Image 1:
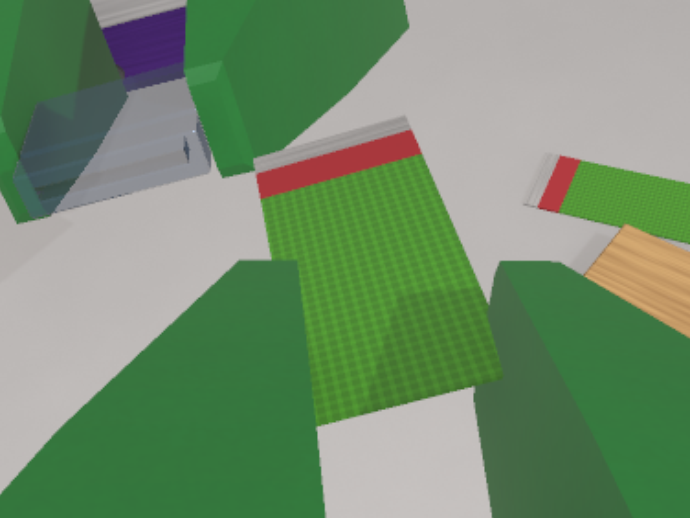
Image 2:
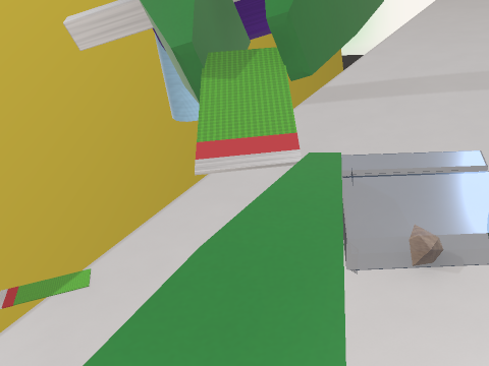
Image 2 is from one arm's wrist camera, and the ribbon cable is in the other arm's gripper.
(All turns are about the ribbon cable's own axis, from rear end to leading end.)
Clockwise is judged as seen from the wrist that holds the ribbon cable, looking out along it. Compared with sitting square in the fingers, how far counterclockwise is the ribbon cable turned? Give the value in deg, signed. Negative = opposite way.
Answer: 16
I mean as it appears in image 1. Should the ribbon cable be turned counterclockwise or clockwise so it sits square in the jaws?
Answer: Clockwise
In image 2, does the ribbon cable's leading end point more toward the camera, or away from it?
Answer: Toward
